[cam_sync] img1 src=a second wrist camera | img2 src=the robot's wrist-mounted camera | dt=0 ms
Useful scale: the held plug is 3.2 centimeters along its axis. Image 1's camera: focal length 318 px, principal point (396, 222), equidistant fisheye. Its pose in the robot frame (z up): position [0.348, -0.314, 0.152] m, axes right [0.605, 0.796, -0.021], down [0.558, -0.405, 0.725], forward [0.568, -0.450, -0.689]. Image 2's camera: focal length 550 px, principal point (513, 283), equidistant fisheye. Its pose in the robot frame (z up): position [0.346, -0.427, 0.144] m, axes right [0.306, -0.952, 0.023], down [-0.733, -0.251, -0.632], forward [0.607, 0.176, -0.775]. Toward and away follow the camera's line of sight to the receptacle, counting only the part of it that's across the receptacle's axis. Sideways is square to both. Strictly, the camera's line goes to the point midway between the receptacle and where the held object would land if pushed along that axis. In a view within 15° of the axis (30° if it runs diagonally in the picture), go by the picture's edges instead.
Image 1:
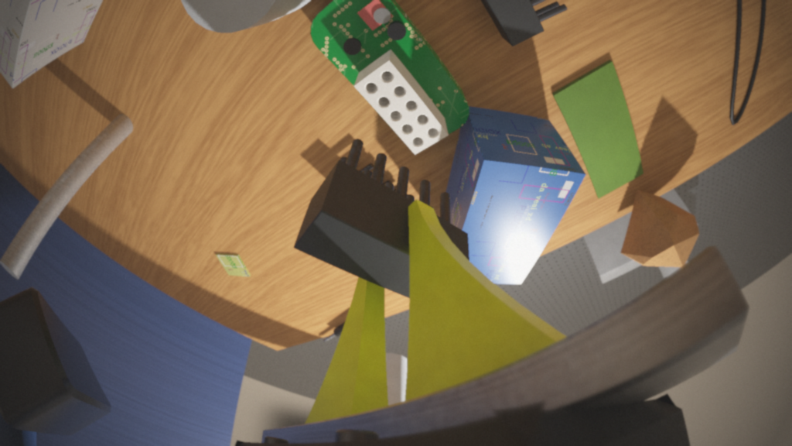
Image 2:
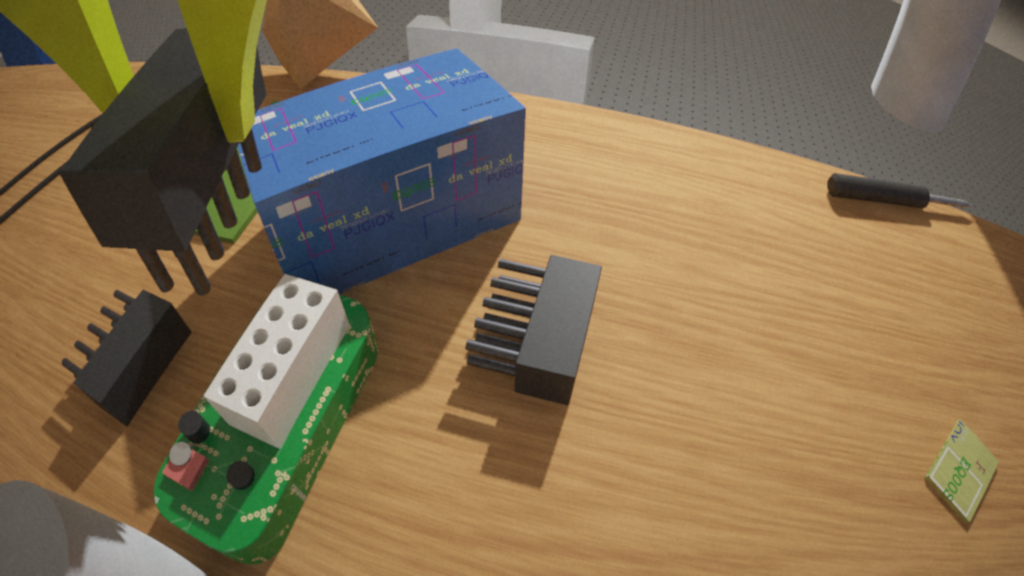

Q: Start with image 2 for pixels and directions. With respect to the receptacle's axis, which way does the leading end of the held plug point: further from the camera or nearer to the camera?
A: further
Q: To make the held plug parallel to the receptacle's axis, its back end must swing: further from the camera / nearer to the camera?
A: further
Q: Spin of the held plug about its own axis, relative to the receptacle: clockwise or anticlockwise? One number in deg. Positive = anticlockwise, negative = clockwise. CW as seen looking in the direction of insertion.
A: 18
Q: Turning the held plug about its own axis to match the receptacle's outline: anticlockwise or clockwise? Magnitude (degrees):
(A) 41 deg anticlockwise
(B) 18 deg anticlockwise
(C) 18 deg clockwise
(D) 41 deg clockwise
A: C
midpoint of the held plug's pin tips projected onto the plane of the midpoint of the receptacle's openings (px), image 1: (398, 113)
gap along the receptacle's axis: 43.8 mm
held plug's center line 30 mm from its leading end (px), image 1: (384, 260)
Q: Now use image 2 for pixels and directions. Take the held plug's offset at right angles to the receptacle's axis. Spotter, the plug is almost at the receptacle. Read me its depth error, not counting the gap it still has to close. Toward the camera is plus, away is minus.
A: +2.1 mm
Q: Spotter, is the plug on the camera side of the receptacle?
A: Yes
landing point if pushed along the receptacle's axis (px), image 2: (277, 345)
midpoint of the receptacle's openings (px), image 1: (403, 110)
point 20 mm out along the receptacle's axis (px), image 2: (243, 293)
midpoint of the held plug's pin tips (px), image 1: (396, 178)
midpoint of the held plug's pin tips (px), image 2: (212, 221)
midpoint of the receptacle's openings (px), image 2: (270, 341)
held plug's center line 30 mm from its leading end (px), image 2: (165, 95)
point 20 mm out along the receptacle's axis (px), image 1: (403, 135)
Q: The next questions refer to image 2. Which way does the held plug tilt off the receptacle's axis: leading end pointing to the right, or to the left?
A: left
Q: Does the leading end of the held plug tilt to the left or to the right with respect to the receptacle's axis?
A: left
